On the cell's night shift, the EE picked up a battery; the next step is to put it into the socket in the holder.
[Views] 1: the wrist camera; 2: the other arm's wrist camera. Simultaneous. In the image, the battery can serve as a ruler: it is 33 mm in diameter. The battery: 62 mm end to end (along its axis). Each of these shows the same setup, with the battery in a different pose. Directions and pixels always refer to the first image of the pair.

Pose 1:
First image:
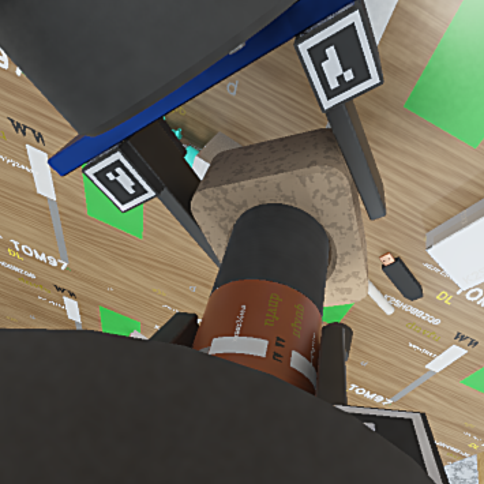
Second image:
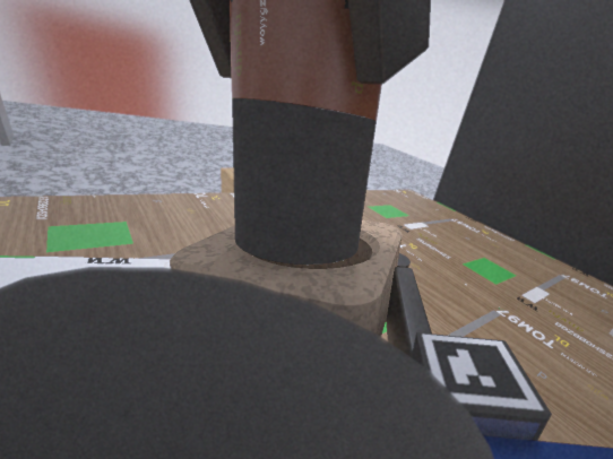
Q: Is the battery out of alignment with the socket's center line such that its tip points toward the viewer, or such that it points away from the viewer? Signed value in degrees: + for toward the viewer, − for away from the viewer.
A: 3.4
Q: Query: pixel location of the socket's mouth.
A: [281, 256]

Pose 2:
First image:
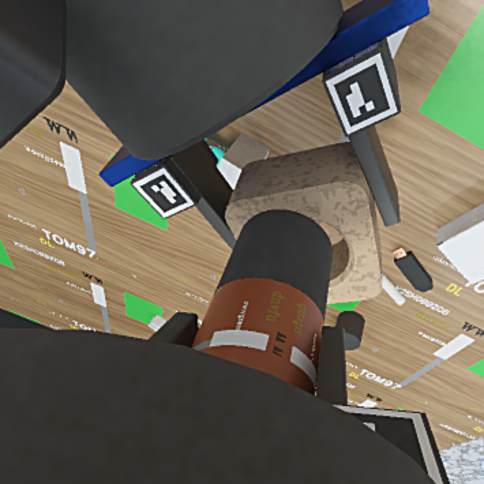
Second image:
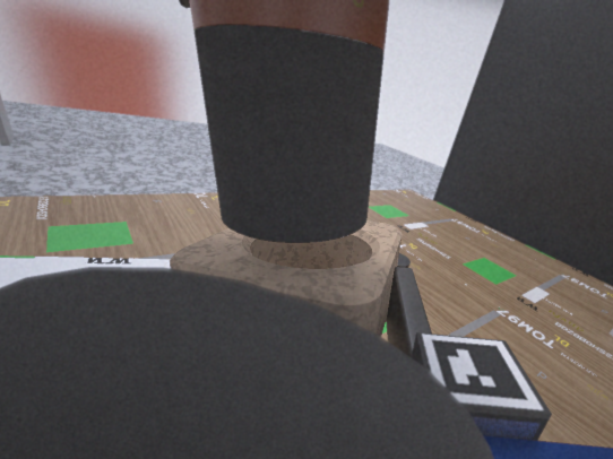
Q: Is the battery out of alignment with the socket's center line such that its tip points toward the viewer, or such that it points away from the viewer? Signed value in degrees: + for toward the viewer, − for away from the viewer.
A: -3.5
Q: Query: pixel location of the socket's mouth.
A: [304, 258]

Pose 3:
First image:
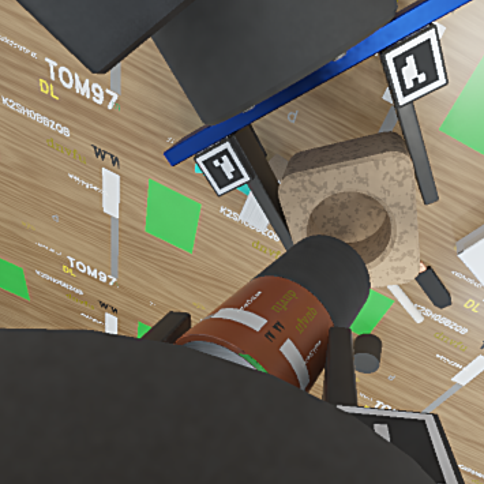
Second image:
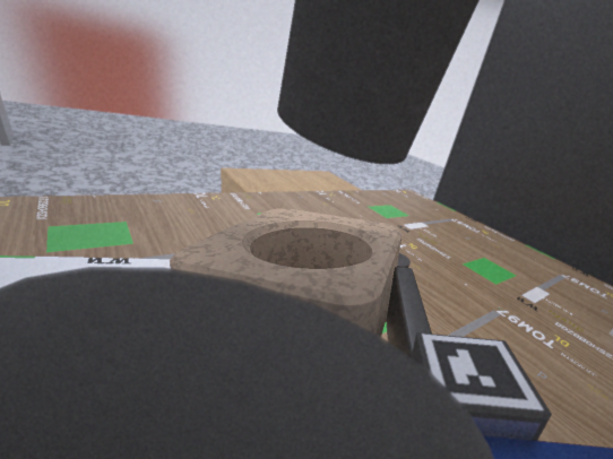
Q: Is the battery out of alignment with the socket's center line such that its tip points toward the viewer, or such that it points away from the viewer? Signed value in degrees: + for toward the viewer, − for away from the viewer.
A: -6.4
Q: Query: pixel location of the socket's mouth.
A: [348, 235]
